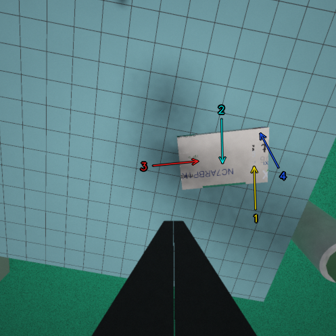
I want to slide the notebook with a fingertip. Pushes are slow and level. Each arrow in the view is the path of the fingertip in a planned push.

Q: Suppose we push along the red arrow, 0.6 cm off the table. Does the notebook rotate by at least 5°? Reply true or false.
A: false
